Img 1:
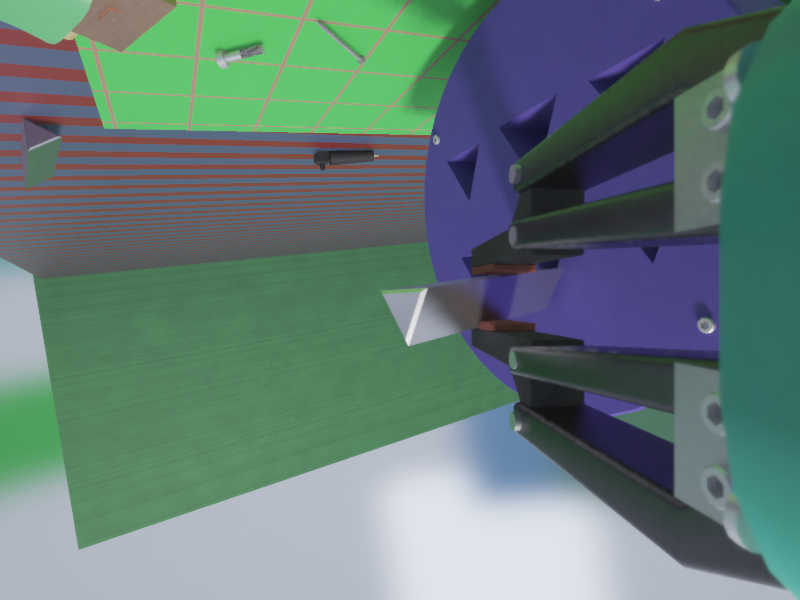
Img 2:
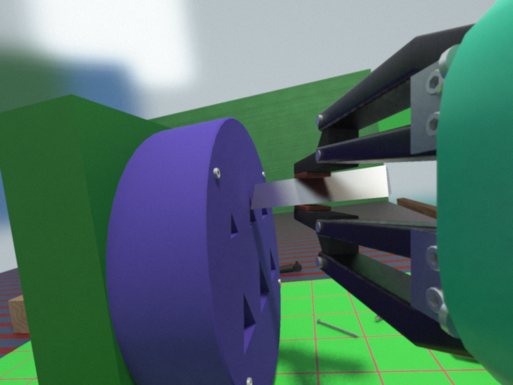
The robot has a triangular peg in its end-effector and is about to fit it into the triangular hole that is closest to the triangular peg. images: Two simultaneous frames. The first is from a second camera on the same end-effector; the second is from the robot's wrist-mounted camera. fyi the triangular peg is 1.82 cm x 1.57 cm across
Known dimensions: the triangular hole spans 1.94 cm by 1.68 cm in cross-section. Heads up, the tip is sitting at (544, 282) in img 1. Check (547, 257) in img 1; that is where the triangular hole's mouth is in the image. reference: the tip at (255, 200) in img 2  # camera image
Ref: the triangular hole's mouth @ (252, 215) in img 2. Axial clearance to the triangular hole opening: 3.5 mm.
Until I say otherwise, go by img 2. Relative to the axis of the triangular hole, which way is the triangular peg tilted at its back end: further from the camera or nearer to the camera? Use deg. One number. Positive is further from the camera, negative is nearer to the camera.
-16

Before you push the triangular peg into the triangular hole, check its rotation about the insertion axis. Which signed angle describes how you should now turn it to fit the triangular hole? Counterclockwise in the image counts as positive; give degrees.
+4°

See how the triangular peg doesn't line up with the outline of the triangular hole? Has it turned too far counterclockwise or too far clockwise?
clockwise

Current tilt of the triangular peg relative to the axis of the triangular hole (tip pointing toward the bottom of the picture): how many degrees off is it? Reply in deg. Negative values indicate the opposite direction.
-2

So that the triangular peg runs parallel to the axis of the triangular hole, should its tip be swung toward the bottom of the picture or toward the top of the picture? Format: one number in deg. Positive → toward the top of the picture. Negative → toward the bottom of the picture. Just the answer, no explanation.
-2
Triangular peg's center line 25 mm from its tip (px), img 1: (510, 288)
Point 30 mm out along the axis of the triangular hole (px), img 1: (487, 266)
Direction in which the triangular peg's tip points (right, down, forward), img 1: [0.70, -0.11, 0.71]
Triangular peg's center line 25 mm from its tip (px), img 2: (291, 196)
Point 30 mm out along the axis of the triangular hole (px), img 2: (298, 209)
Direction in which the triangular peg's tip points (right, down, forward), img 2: [-0.87, 0.11, 0.47]
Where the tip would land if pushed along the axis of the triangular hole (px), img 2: (250, 201)
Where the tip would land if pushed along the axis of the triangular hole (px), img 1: (551, 281)
